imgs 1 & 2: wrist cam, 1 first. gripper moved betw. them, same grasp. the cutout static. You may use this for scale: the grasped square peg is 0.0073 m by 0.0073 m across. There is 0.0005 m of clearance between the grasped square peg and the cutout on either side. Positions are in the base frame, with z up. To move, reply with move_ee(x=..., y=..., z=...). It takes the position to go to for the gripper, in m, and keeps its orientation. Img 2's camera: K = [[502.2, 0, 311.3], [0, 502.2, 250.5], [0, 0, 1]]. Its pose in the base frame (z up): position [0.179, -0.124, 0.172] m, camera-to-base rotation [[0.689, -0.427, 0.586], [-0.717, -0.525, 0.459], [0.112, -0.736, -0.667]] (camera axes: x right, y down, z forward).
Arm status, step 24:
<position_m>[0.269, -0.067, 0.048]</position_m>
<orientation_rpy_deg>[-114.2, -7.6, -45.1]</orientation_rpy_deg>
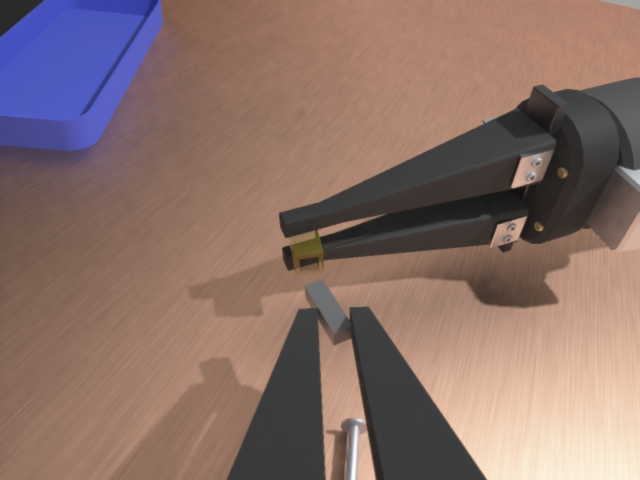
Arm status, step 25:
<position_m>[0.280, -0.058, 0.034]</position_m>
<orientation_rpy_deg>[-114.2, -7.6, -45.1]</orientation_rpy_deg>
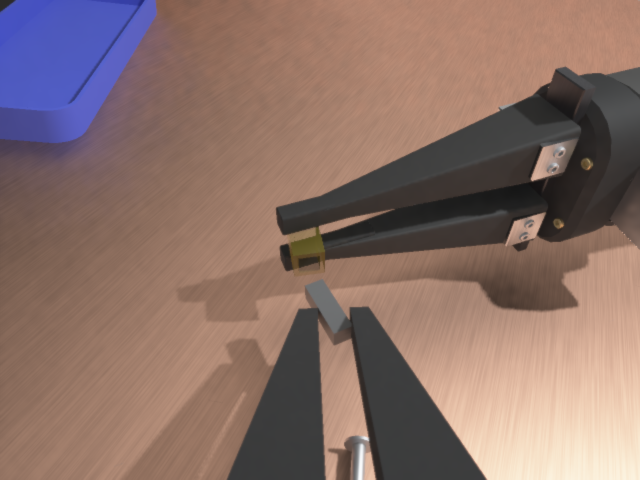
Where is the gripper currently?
[0.280, -0.058, 0.034]

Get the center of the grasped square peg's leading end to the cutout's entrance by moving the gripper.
move_ee(x=0.286, y=-0.049, z=0.037)
